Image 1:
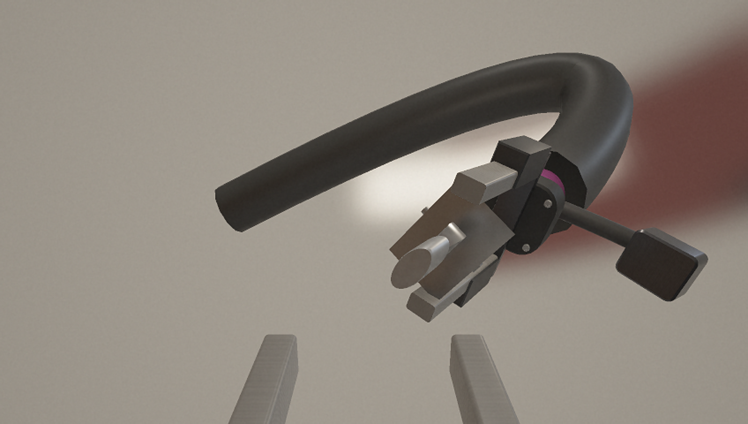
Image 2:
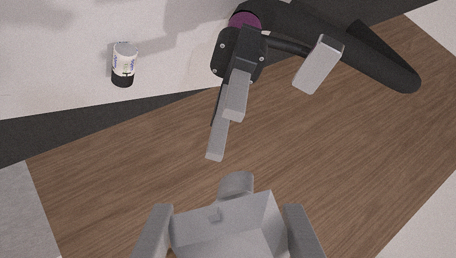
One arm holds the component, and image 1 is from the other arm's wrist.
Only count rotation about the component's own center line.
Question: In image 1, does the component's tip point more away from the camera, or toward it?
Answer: toward
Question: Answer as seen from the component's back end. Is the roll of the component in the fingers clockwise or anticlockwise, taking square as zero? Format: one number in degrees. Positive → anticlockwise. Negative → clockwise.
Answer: 21.8
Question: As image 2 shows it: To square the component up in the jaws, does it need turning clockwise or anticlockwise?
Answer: clockwise
